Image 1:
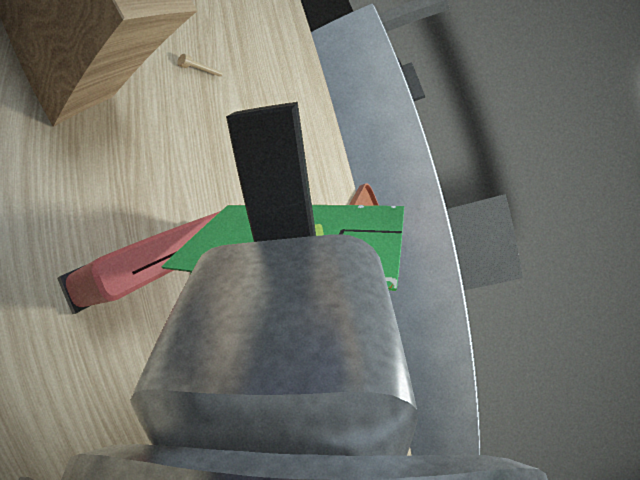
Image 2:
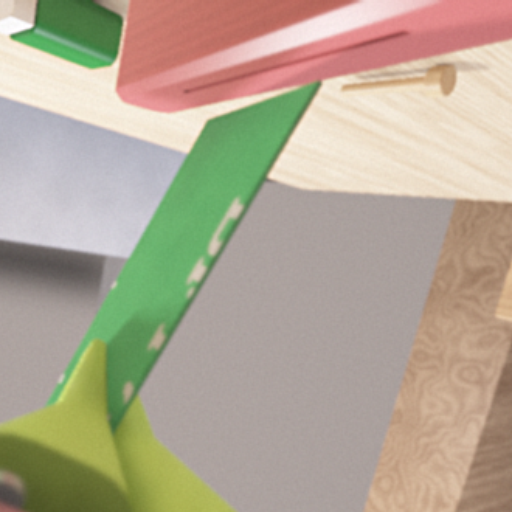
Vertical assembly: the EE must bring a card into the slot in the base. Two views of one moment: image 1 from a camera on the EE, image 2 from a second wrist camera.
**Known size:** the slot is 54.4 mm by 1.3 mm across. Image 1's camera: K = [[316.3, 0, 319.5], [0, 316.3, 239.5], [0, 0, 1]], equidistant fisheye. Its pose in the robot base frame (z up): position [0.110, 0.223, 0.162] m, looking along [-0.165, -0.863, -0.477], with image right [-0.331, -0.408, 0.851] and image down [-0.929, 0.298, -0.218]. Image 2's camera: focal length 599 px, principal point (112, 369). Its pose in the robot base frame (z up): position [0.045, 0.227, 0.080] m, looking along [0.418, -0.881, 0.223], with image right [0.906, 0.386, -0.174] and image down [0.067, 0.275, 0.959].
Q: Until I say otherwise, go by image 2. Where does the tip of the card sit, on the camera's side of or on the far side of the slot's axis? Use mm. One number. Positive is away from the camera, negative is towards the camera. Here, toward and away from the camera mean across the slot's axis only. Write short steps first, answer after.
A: Image 2: tip at (251, 104), slot at (268, 69)
Image 1: tip at (198, 232), slot at (182, 250)
Let g be the gap along the axis, d the offset away from image 2's camera, and s the offset to the right in image 2
s ≈ -1.4 mm
In image 2 it looks 5.8 mm out along the axis: 0.96 g + 0.26 d = 5.8
In image 1 it looks -5.2 mm across the axis (down is positive): -0.61 d - 0.79 s = -5.2
Solving: g = 3.2 mm, d = 10.3 mm
Answer: 10.3
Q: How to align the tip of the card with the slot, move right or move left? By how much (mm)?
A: Right, 1.4 mm
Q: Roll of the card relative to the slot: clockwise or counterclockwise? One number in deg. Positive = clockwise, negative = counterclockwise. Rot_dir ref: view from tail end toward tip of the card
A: -14
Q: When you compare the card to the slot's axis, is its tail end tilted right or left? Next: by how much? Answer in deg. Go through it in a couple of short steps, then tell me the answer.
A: Tip at (251, 104)
50 mm back along its center line: (112, 345)
If it were straight, that would be at (194, 374)
The difference has a component of 84.3 px left
At about 5.12 px/mm, that's 84.3 / 5.12 = 16.5 mm
Its tail end leans asin(16.5 / 50) = 19° that way, so its tip points right
Answer: Left, 19 degrees
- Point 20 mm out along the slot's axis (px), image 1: (211, 240)
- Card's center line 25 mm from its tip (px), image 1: (246, 234)
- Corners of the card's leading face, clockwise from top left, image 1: (162, 264), (225, 206), (226, 207), (163, 266)
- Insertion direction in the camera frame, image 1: [-0.85, 0.22, 0.48]
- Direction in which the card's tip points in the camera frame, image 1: [-0.96, -0.04, 0.28]
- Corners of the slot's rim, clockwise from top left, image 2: (184, 90), (397, 31), (404, 35), (189, 92)
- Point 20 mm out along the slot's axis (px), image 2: (240, 197)
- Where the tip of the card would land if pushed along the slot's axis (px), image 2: (256, 85)
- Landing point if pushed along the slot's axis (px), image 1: (193, 234)
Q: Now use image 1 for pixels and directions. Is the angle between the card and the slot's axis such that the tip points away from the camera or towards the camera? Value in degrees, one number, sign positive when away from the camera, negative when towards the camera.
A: -9
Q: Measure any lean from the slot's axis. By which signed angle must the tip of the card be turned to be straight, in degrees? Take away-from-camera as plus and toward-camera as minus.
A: +9°
